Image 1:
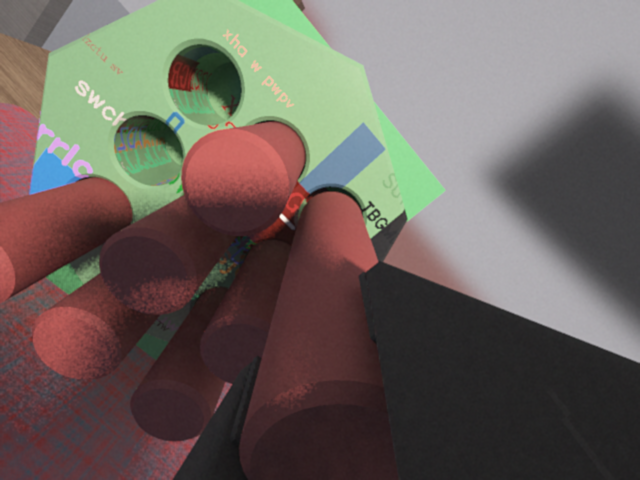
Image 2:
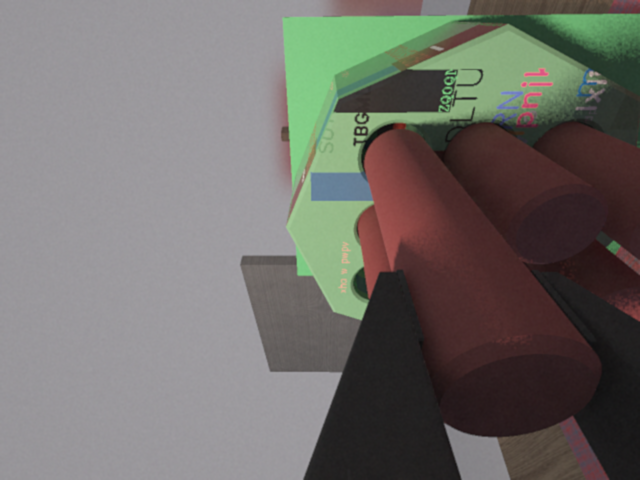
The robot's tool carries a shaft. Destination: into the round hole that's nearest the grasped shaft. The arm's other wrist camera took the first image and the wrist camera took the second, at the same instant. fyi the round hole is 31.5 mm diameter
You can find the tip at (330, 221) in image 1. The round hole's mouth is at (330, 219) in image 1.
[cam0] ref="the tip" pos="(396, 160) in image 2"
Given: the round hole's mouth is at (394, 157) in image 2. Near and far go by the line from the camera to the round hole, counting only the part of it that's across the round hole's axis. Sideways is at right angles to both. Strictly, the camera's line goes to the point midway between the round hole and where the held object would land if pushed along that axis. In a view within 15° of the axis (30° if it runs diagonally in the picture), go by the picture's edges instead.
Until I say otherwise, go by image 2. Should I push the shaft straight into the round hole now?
Yes. It's lined up and straight, so push it straight in.

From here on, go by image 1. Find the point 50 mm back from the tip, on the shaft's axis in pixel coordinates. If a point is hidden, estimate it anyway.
(332, 268)

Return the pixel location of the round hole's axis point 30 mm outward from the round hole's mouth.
(331, 242)

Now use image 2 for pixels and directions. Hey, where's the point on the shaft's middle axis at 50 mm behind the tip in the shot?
(422, 213)

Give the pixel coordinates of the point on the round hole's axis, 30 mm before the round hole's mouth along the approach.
(407, 184)

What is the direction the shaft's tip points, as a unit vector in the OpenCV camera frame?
[0.01, -0.56, 0.83]

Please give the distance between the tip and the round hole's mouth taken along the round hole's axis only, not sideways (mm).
3.6 mm

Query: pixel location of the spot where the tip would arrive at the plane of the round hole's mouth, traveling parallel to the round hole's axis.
(394, 157)

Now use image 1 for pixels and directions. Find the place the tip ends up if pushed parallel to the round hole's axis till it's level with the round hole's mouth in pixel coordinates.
(330, 219)
